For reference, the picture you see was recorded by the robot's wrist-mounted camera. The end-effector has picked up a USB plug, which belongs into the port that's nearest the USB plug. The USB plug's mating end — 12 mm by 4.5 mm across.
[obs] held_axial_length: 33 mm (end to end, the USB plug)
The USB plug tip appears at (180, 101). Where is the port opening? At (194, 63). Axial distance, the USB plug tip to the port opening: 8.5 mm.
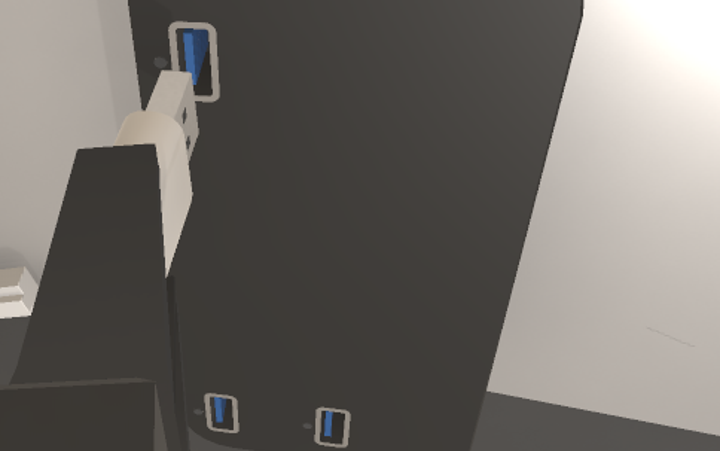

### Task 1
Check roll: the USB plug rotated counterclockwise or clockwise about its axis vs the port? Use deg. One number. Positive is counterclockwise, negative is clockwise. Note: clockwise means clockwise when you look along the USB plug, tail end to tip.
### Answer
0.9

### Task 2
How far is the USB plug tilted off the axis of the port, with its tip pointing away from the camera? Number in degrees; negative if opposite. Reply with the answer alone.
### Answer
-4.7

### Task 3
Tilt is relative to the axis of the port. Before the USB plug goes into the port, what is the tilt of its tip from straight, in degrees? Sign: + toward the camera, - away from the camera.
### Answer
+4.7°

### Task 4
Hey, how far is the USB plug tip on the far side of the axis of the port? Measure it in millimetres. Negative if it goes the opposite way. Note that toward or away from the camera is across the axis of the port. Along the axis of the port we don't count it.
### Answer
1.0

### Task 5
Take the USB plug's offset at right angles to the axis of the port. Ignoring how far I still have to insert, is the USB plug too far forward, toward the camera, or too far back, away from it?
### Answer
It's too far back.
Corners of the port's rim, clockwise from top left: (175, 27), (208, 29), (212, 96), (181, 94)
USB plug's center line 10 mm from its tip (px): (163, 149)
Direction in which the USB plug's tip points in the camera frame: [0.26, -0.71, 0.65]
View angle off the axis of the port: 37.3°
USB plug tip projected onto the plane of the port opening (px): (191, 67)
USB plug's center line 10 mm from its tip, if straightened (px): (167, 145)
